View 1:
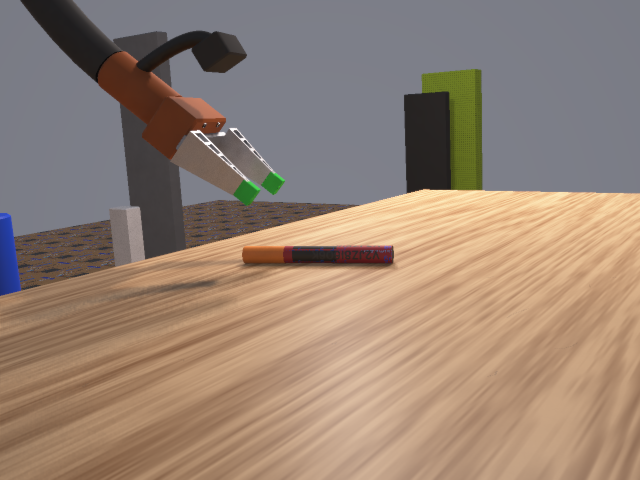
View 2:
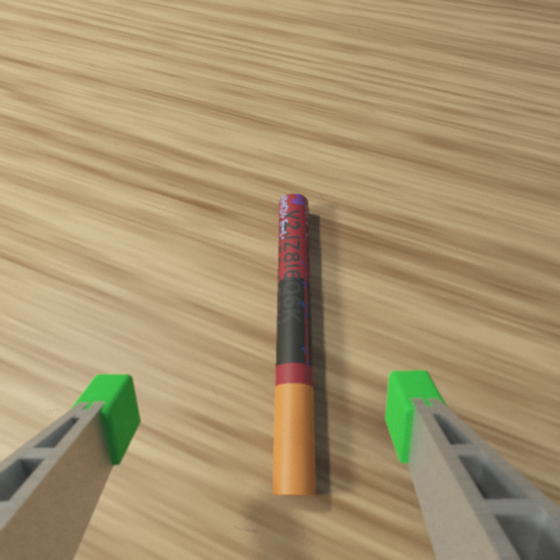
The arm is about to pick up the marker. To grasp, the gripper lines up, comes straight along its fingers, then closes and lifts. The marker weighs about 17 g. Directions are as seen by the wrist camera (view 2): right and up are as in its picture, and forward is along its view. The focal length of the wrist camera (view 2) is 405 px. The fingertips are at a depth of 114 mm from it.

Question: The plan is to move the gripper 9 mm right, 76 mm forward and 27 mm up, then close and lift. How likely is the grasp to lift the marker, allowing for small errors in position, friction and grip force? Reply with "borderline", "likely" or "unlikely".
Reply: likely

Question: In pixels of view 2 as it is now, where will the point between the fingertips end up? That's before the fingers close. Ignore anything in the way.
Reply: (288, 293)

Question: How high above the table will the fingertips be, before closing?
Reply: 11 mm

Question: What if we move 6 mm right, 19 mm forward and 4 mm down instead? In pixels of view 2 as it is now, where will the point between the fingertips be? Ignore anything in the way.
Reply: (281, 393)

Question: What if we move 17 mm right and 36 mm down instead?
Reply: (320, 526)

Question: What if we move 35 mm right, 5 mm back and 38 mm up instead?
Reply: (391, 260)

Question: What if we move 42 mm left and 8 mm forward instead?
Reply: (121, 390)
